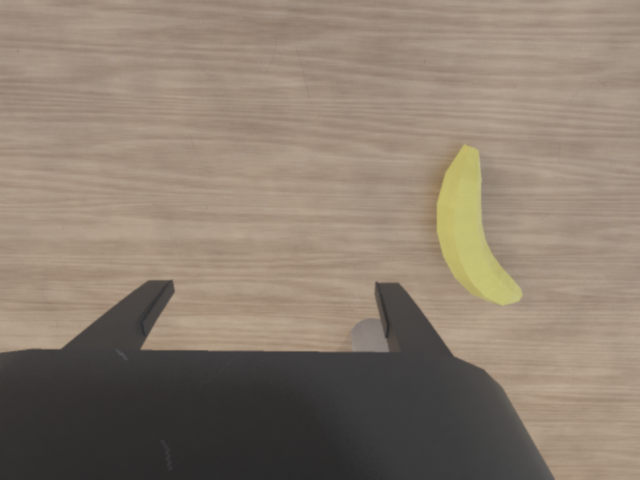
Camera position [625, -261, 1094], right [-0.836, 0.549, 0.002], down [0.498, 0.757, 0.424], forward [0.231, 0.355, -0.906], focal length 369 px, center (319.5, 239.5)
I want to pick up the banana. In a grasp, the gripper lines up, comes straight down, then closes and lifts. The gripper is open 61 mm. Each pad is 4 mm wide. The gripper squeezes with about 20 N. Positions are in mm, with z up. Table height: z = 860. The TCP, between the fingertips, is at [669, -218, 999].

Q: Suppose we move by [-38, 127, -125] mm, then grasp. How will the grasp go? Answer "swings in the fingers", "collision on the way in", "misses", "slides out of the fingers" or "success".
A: collision on the way in
